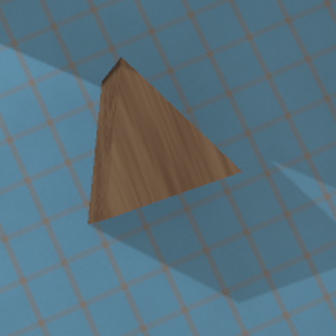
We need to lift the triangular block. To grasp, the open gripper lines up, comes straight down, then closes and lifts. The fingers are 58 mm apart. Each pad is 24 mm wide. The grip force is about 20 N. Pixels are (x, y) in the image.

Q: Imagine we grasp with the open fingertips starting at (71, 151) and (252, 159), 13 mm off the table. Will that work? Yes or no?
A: Yes
